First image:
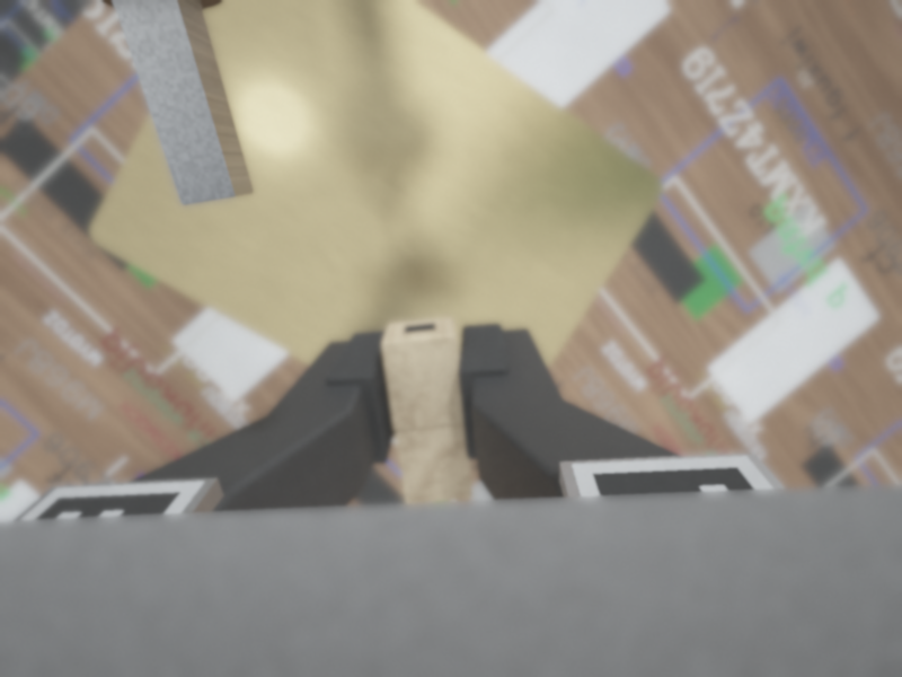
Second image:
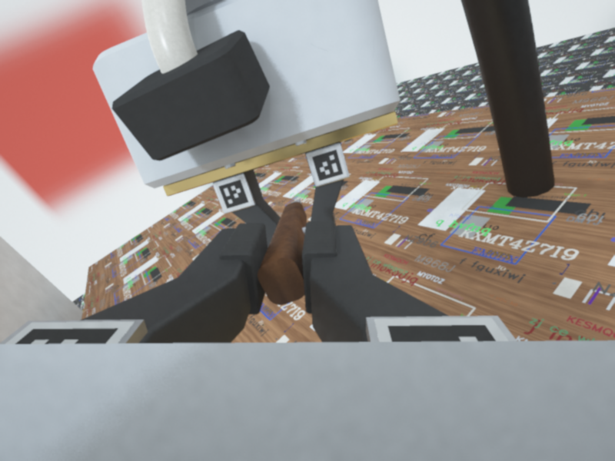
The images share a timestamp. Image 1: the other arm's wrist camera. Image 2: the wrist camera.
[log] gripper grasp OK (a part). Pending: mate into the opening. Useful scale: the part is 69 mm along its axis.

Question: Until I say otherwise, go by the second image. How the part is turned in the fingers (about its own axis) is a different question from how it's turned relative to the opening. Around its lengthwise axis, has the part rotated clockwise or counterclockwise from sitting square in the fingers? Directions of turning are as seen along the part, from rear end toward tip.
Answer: Counterclockwise
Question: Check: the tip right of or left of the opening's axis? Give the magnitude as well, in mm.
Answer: Left, 7.4 mm
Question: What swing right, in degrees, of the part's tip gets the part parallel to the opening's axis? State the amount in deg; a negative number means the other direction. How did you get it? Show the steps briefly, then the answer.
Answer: Tip at (297, 204)
50 mm back along its center line: (288, 249)
If it were straight, that would be at (284, 262)
The difference has a component of 2.6 px right
At about 3.58 px/mm, that's 2.6 / 3.58 = 0.7 mm
Its rear end leans asin(0.7 / 50) = 1° that way, so its tip points left
Answer: 1
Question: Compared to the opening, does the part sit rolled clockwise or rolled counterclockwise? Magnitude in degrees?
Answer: Clockwise, 1 degree
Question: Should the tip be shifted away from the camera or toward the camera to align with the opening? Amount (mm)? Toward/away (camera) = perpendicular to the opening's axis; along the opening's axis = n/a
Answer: Away, 35.6 mm
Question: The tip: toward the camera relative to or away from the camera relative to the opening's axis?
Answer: Toward
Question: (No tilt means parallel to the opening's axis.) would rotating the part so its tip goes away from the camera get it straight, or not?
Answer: no
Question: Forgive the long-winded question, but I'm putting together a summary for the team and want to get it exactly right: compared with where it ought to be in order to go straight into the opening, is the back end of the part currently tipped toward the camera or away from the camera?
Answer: Toward
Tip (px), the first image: (220, 199)
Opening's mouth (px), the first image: (419, 327)
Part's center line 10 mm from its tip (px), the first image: (174, 53)
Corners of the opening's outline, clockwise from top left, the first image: (406, 325), (434, 322), (434, 330), (404, 333)
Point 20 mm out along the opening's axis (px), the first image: (404, 196)
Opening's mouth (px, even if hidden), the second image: (305, 257)
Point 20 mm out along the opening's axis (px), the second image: (303, 277)
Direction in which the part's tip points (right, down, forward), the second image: [0.02, -0.32, 0.95]
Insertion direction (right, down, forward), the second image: [0.04, -0.40, 0.92]
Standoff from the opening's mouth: 20.9 mm
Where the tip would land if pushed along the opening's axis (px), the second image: (300, 190)
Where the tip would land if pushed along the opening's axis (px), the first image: (275, 441)
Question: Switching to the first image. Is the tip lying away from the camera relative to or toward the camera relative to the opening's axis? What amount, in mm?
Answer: Toward, 31.6 mm
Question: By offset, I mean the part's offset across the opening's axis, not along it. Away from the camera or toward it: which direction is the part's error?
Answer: Toward the camera.
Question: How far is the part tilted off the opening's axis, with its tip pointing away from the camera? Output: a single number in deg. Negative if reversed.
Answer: 3
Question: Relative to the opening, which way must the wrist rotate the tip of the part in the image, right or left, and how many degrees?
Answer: Left, 4 degrees
